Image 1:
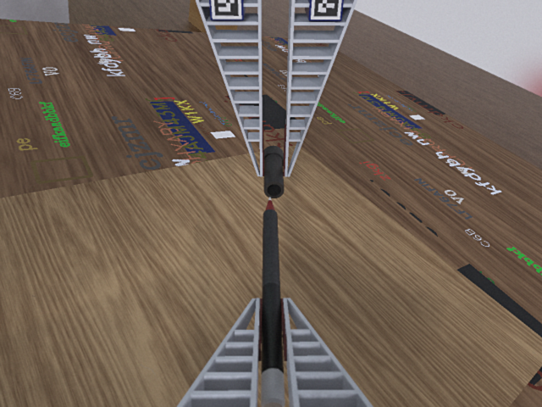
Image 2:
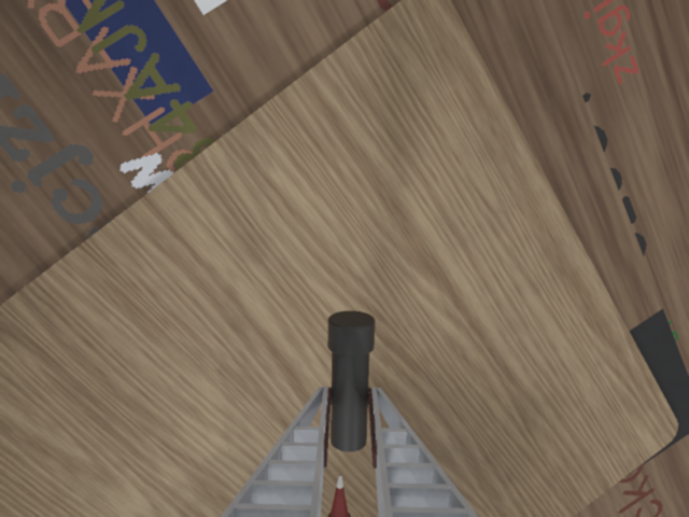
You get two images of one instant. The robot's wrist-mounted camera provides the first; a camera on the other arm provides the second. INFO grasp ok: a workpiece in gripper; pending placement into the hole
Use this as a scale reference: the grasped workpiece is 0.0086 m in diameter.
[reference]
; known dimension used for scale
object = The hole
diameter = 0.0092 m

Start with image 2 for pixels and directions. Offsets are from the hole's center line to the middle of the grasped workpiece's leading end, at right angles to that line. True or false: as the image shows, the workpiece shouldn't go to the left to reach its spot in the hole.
True

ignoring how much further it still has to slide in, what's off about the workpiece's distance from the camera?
it's too close

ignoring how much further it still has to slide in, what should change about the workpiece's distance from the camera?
make it farther

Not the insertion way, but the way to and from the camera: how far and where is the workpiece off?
3 mm too close to the camera
